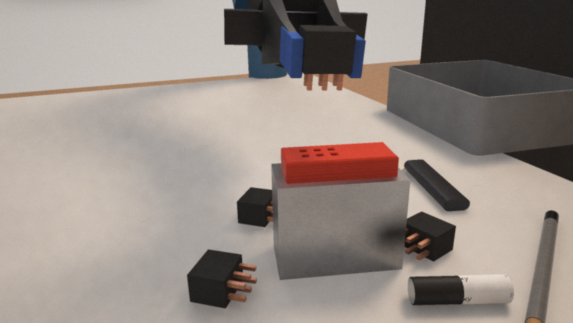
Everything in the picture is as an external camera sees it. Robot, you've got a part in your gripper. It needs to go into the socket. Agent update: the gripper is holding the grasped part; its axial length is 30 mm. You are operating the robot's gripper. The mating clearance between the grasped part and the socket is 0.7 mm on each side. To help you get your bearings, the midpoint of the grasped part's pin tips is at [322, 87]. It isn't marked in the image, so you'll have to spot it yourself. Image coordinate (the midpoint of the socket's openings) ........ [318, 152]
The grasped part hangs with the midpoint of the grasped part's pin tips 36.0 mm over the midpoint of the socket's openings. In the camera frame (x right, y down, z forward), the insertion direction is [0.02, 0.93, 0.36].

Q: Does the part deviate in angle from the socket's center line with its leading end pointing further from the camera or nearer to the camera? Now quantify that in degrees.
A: 4° further

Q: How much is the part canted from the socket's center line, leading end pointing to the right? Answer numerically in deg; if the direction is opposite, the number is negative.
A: -4

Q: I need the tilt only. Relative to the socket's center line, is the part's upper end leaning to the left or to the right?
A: Right

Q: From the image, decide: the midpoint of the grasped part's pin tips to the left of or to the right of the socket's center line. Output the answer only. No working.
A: Right

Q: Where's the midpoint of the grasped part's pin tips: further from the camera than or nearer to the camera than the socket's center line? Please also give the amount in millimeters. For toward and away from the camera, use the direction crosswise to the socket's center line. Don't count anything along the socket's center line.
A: 0 mm

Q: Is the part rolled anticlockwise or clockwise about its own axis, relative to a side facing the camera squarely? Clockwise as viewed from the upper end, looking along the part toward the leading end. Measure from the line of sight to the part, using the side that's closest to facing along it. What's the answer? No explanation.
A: Anticlockwise

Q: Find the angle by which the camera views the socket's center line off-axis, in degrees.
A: 70

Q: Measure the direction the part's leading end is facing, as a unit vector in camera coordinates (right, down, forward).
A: [-0.05, 0.90, 0.44]

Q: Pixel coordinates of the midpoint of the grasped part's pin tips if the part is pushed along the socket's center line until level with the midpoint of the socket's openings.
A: [321, 152]

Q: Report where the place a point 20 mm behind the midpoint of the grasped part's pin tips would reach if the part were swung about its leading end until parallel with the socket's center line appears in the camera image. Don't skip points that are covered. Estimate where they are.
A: [322, 48]
